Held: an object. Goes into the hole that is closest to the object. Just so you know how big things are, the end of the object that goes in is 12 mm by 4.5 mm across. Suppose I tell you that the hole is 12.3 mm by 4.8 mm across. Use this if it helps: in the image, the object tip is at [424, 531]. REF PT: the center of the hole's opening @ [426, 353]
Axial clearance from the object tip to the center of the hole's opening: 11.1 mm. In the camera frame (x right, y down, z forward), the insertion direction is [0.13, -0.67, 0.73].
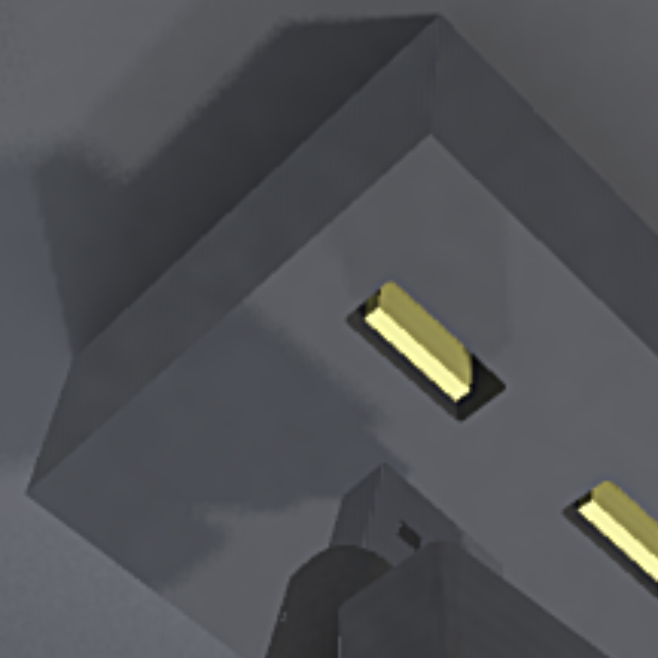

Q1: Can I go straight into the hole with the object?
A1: Not yet. Tilt the object's tail end 4.6 degrees right and 4.2 degrees to the far side, pivoting on its leading end. Roll it 2.6 degrees clockwise, as seen from its tail end. Shift the object 0.001 m left and 0.008 m to the near side. Then guide it straight in.
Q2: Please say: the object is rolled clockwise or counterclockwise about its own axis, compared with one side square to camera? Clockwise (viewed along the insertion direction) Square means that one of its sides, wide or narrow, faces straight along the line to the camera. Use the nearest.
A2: Clockwise
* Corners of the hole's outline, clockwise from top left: [342, 319], [391, 279], [509, 387], [459, 423]
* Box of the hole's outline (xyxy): [342, 279, 509, 423]
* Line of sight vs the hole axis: 33.2 degrees
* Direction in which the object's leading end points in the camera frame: [0.21, -0.61, 0.76]
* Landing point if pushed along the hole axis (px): [430, 438]
